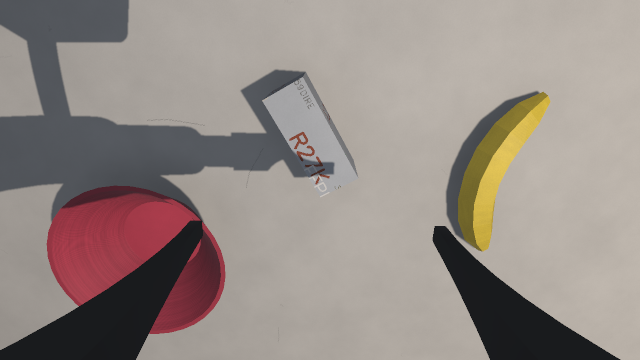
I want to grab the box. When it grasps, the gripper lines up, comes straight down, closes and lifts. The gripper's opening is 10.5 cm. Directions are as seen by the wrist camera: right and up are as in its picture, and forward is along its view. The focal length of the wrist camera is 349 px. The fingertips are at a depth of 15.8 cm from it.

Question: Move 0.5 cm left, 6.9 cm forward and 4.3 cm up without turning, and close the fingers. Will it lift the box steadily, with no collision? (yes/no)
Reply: no

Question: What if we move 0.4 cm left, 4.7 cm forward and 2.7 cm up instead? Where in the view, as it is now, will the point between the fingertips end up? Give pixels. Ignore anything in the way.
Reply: [312, 172]

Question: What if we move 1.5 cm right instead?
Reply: [351, 230]

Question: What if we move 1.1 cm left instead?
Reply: [294, 230]

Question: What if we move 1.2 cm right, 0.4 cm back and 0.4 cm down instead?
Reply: [345, 241]

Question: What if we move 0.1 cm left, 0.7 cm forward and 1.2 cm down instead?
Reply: [315, 254]

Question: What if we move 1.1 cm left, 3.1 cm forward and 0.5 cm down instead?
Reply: [298, 230]

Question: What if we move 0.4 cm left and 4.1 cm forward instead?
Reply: [311, 219]
